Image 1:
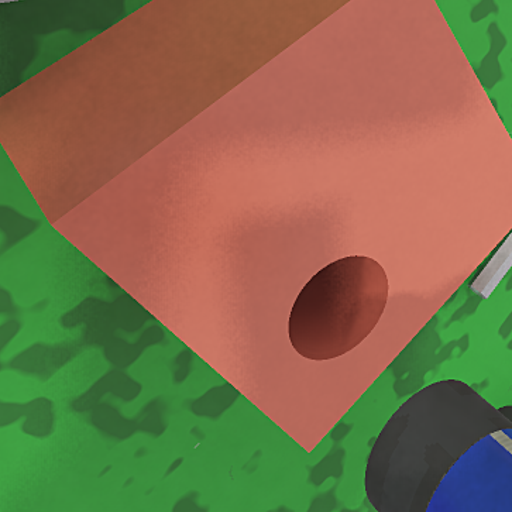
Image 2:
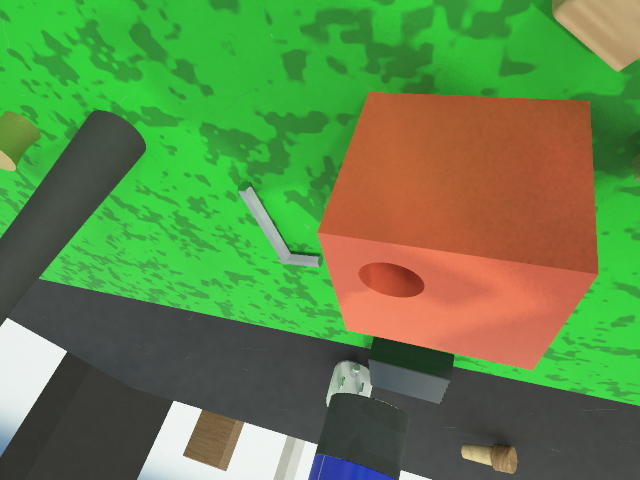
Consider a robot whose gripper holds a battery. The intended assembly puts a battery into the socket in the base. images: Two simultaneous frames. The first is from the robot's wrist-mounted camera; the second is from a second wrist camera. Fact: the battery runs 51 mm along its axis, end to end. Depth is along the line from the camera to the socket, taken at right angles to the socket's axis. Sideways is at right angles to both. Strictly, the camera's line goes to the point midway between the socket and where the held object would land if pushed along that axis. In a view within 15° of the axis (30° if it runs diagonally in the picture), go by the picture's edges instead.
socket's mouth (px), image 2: [390, 280]
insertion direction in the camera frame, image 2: [0.29, -0.81, 0.51]
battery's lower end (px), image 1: [422, 443]
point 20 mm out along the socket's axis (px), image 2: [370, 366]
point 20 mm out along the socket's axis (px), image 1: [420, 379]
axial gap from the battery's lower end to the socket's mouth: 0.0284 m
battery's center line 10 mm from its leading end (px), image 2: [356, 466]
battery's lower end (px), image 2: [370, 406]
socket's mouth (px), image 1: [340, 307]

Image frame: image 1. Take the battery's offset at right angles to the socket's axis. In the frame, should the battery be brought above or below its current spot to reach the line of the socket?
Above

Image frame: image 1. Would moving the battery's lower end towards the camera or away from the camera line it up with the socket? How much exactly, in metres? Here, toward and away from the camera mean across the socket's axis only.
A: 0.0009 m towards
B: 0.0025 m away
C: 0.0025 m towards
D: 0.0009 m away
B

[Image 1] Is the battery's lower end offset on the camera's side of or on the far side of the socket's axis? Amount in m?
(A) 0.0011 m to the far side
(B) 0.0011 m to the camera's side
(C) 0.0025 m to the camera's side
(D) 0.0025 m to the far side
C
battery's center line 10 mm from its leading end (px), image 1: [478, 498]
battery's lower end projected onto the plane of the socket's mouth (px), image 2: [400, 272]
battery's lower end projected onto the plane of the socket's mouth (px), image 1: [305, 325]
